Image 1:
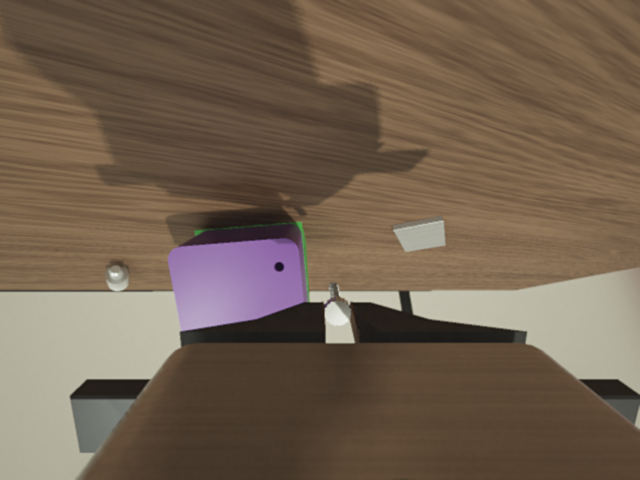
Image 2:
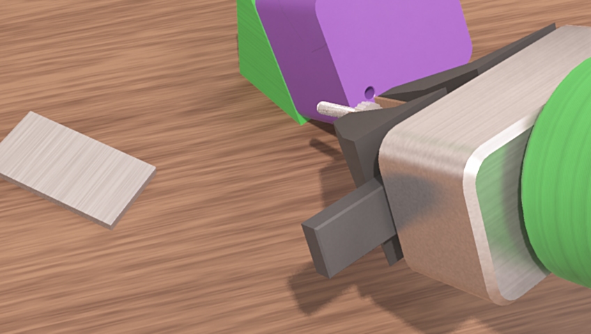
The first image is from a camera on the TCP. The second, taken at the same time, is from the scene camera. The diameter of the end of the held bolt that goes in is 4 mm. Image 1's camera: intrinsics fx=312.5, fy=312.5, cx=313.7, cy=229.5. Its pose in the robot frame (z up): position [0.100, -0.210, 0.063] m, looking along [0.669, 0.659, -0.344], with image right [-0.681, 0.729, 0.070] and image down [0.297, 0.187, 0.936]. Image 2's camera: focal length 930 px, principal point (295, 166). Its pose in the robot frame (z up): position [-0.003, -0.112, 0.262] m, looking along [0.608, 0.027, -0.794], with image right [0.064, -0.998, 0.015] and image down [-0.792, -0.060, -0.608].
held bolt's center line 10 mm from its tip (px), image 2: (341, 111)
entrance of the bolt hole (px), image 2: (370, 93)
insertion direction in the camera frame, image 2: [-0.58, -0.19, 0.80]
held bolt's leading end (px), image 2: (321, 107)
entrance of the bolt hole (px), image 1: (279, 266)

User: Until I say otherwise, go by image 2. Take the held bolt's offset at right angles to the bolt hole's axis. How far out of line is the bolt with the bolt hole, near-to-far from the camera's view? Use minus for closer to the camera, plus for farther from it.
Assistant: -23.5 mm

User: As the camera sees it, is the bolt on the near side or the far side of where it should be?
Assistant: the near side
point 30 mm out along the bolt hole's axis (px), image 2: (431, 104)

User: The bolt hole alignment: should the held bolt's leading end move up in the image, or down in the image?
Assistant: up

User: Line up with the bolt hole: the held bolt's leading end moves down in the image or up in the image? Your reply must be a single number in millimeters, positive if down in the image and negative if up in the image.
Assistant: -7.8
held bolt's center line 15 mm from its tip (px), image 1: (335, 301)

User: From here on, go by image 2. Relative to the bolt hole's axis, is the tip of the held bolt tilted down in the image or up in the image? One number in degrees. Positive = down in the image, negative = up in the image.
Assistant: 0

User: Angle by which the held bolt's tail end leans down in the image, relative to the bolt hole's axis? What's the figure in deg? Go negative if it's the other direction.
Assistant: 0
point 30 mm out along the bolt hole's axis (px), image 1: (269, 294)
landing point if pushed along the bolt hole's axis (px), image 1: (332, 281)
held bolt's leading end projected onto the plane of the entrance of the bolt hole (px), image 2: (310, 105)
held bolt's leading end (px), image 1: (333, 286)
